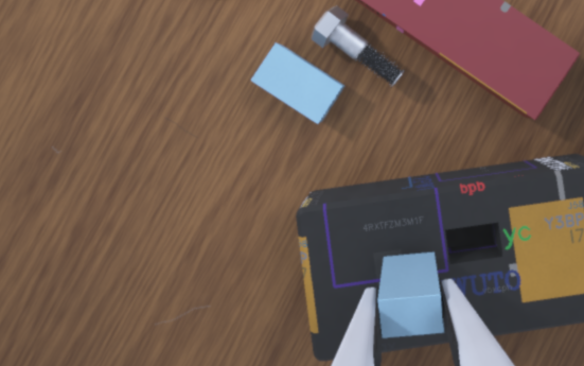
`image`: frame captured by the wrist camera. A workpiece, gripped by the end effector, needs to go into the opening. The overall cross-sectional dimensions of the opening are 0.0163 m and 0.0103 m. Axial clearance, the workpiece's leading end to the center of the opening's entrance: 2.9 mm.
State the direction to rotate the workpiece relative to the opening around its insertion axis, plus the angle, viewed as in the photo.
counterclockwise, 2°

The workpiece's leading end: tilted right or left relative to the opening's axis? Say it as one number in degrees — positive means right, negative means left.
2

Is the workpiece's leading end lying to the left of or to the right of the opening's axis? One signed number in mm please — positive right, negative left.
-20.5

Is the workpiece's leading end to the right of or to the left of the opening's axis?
Left
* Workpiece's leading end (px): (410, 269)
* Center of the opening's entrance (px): (474, 243)
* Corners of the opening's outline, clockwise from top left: (445, 229), (498, 222), (503, 256), (449, 264)
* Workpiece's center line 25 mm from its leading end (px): (410, 312)
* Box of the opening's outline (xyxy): [445, 222, 503, 264]
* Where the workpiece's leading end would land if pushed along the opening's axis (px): (409, 265)
